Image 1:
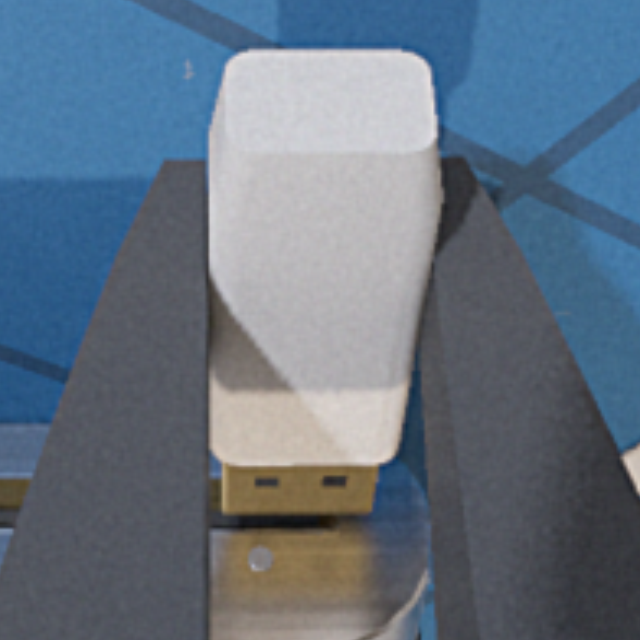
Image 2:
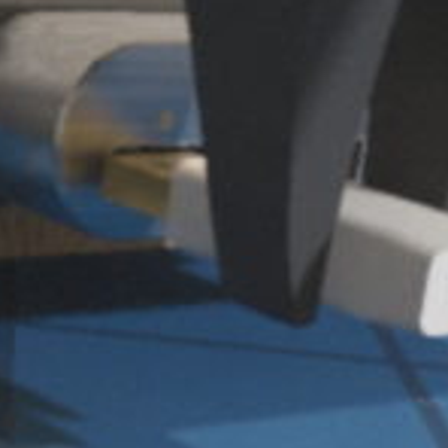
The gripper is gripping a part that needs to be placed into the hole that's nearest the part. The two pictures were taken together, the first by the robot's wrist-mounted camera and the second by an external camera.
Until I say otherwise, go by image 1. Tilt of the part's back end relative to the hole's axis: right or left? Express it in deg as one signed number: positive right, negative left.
0.8
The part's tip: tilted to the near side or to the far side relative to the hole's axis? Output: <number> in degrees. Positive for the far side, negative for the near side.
0.3
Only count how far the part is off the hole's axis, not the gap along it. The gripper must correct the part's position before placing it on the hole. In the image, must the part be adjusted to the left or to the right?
To the left
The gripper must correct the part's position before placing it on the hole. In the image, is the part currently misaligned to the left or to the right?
To the right
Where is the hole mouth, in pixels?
(259, 503)
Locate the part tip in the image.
(296, 490)
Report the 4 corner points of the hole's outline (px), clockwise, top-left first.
(184, 477), (333, 476), (335, 528), (184, 529)
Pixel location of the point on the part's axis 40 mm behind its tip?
(322, 185)
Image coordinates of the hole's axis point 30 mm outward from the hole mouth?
(263, 294)
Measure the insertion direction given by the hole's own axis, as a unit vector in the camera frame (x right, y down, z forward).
[0.01, 0.65, 0.76]
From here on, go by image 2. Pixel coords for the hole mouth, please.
(157, 168)
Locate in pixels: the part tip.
(146, 174)
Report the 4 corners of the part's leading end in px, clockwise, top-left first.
(104, 154), (192, 152), (186, 193), (99, 197)
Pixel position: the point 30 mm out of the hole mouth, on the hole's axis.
(349, 236)
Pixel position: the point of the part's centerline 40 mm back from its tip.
(410, 268)
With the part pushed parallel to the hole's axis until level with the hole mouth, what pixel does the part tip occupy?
(136, 170)
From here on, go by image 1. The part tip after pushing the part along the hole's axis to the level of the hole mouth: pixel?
(296, 501)
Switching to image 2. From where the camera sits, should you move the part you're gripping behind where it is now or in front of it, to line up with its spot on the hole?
Behind
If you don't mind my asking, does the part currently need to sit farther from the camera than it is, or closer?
farther
